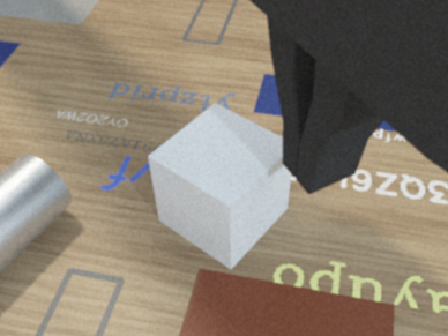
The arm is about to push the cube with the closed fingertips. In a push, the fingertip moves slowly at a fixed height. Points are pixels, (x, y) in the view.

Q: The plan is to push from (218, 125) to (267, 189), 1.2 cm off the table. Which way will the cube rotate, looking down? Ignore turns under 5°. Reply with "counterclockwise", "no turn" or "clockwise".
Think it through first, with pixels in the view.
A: In the view, it goes mostly down.
The center of mass is at (222, 184). Projected to the push's height, it's at (223, 198).
The push's line passes right of the center of mass.
Pushing down, right of the center of mass, turns it clockwise.
Answer: clockwise
